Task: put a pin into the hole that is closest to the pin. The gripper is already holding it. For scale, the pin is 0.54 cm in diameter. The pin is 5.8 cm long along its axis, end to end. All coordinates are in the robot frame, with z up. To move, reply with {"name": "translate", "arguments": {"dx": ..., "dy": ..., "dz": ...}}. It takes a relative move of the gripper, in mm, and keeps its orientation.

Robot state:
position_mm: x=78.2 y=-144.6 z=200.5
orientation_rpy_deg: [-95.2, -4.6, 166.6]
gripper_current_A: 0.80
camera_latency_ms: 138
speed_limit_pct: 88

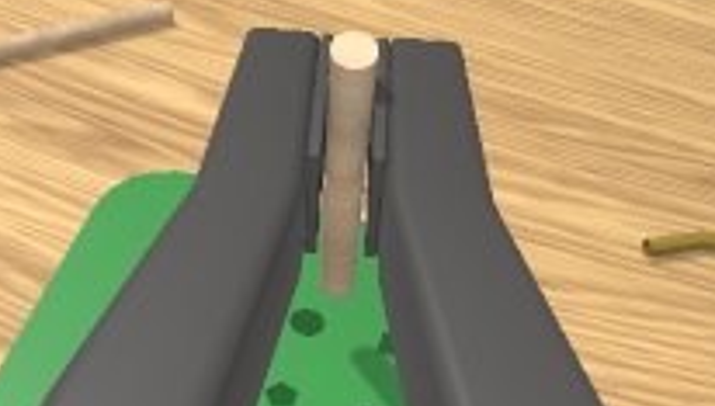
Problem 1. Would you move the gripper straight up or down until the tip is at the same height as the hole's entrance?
{"name": "translate", "arguments": {"dx": 0.0, "dy": 0.0, "dz": -12.5}}

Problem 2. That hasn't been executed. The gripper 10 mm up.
{"name": "translate", "arguments": {"dx": 0.0, "dy": 0.0, "dz": 10.0}}
